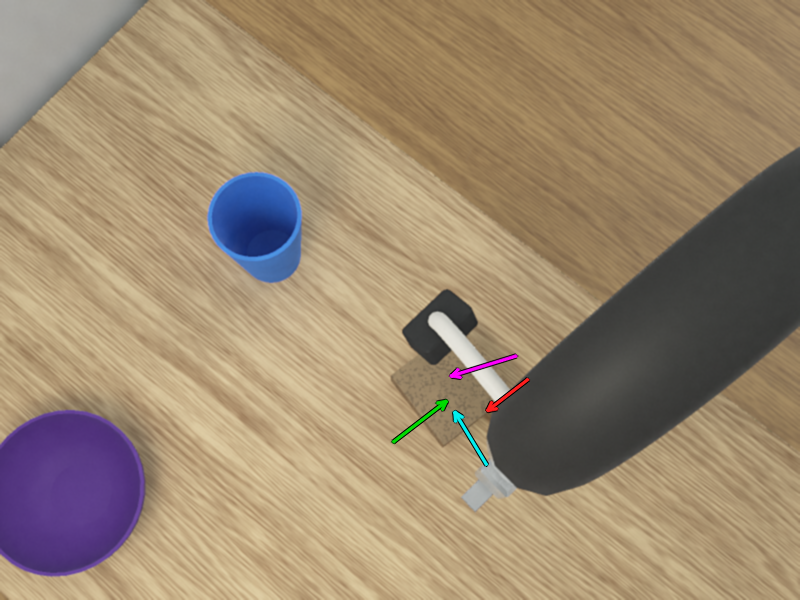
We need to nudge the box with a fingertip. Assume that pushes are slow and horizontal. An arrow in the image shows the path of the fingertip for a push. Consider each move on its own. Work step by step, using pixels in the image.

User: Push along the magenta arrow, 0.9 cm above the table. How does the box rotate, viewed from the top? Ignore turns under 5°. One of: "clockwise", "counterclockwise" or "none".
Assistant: Center of mass: (451, 385)
Path: (515, 356) to (451, 375)
Looking along the push, its line passes 0.9 cm right of the center of mass.
Pushing on the right turns it counterclockwise.
Answer: counterclockwise

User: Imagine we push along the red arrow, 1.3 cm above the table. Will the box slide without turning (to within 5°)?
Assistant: Center of mass: (451, 385)
Path: (527, 379) to (487, 410)
Looking along the push, its line passes 3.8 cm left of the center of mass.
Pushing on the left turns it clockwise.
Answer: No
